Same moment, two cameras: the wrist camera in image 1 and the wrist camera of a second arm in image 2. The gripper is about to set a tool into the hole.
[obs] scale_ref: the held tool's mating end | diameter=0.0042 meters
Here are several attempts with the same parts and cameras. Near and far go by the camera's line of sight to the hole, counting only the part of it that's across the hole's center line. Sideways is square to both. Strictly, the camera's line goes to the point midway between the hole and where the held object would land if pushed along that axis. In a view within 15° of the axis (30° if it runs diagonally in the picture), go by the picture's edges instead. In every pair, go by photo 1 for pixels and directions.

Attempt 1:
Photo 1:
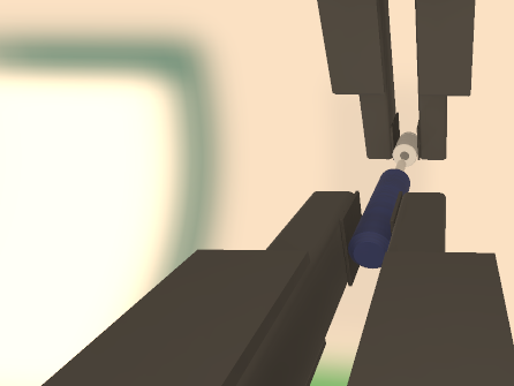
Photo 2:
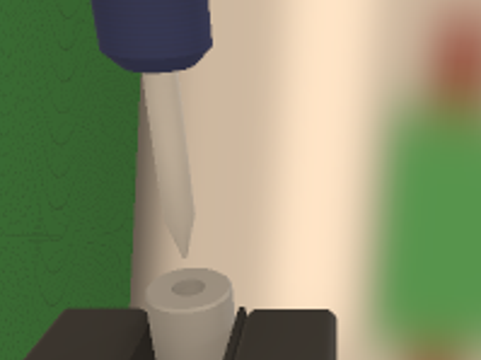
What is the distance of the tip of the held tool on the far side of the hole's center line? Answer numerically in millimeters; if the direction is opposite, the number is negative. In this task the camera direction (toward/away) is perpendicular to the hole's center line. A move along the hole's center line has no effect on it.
0.0
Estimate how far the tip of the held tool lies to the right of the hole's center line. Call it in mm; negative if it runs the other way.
0.0
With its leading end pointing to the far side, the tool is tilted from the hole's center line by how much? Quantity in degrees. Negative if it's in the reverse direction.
0
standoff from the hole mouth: 4.8 mm

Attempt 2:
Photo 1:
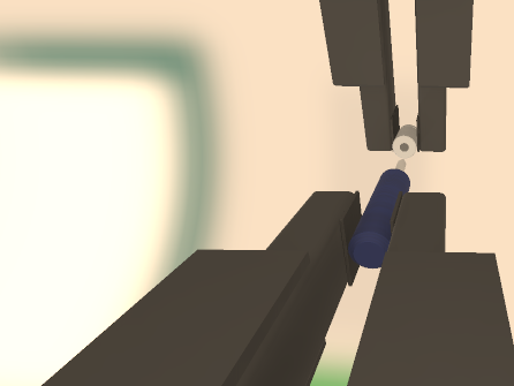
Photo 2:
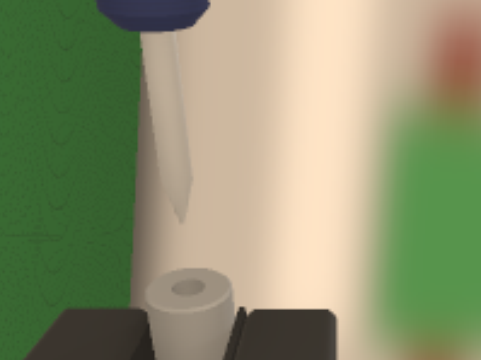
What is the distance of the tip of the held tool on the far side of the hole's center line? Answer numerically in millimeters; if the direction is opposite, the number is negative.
2.8
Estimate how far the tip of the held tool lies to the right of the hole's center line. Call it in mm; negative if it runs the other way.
1.6
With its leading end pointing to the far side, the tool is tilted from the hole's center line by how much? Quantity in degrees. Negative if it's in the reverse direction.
0
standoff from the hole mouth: 8.6 mm

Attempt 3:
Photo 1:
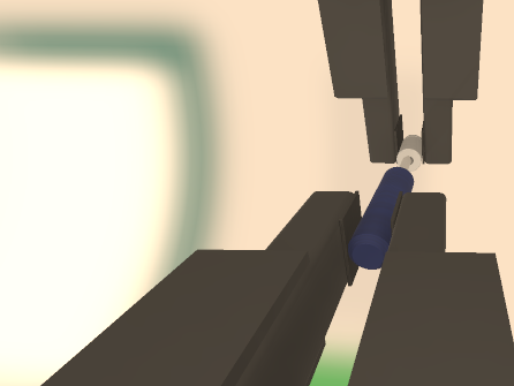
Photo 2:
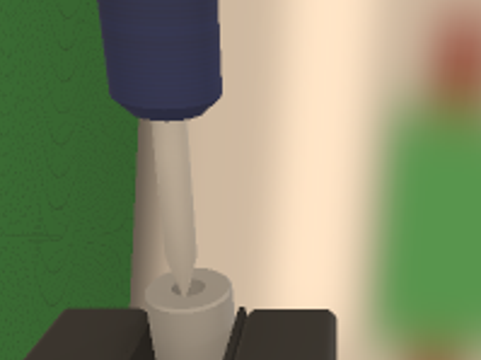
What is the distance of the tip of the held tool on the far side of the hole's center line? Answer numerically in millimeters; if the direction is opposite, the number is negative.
-2.4
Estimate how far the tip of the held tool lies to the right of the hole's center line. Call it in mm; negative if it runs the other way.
-0.7
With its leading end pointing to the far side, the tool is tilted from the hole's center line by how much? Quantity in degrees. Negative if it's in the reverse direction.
-1
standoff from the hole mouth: 0.2 mm

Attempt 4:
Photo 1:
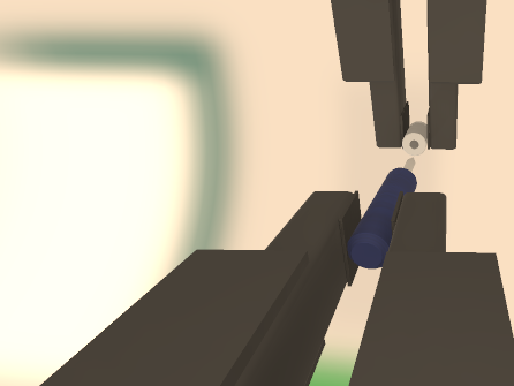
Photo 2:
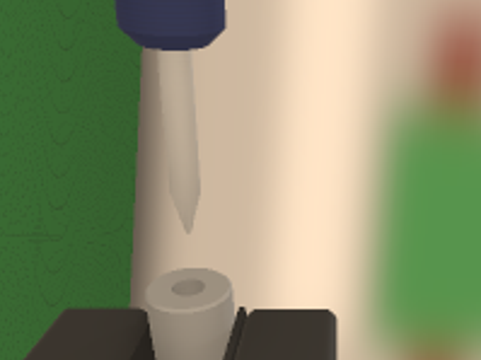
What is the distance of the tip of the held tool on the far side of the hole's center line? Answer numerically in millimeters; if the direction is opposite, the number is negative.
4.3
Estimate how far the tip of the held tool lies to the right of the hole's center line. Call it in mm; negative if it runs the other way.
1.9
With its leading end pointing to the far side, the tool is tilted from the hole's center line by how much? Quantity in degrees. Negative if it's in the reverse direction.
-1
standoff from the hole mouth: 6.2 mm
